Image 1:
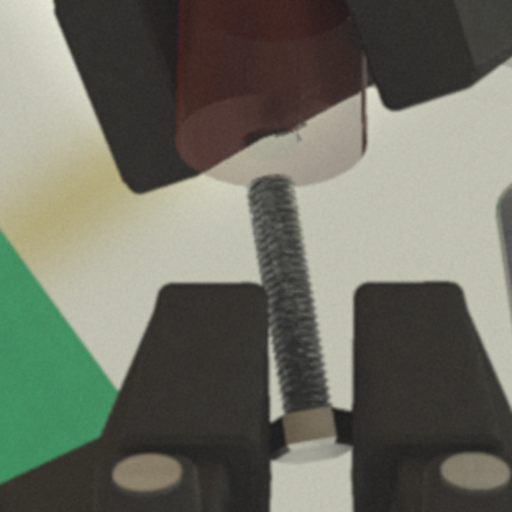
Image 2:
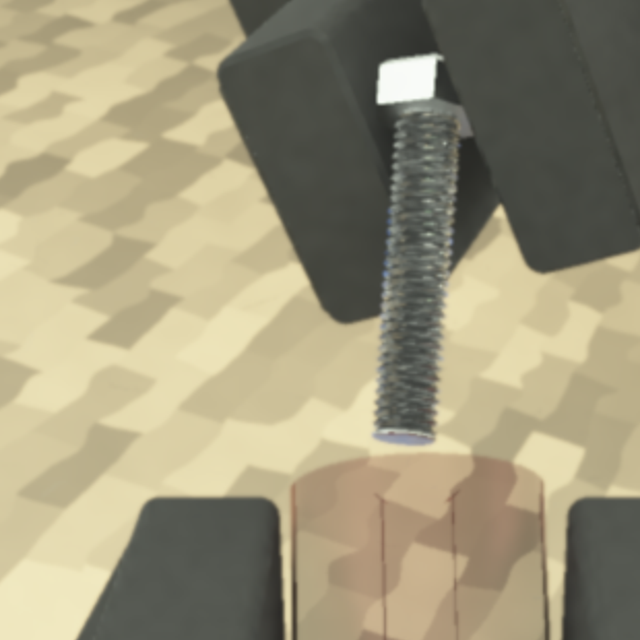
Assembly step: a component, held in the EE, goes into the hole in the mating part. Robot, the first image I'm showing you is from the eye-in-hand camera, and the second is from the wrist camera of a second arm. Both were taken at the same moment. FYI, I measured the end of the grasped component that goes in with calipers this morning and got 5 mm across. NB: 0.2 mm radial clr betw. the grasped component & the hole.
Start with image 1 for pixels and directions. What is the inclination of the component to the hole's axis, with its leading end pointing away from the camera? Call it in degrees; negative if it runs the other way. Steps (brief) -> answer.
If it were straight, the component would be seen about 63° from end-on
It's seen about 67° from end-on
Its back end leans 67 - 63 = 4° away from the camera, so its leading end points toward the camera
Answer: -4
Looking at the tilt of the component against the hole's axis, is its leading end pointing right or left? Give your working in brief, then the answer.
Leading end at [269, 184]
20 mm back along its center line: [302, 378]
If it were straight, that would be at [268, 376]
The difference has a component of 34.1 px right
At about 10.62 px/mm, that's 34.1 / 10.62 = 3.2 mm
Its back end leans asin(3.2 / 20) = 9° that way, so its leading end points left
Answer: left
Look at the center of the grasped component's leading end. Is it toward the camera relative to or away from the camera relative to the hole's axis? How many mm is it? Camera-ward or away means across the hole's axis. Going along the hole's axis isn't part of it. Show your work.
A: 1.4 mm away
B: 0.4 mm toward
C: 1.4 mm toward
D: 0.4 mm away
Image 1: leading end at [269, 184], hole at [271, 144]
Image 2: leading end at [403, 440], hole at [416, 490]
Let g be the gap along the axis, d the offset away from image 1's camera, and s the offset to the right in image 1
s ≈ -0.2 mm
In image 1 it looks 3.8 mm out along the axis: 0.88 g + 0.48 d = 3.8
In image 2 it looks -0.9 mm across the axis (right is positive): -0.53 d + 0.85 s = -0.9
Solving: g = 3.6 mm, d = 1.4 mm
Answer: A
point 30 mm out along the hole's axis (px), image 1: [269, 438]
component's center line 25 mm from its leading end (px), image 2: [429, 108]
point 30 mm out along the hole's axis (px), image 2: [406, 117]
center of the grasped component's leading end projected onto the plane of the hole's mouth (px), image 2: [405, 487]
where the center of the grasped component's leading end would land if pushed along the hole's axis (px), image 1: [269, 151]
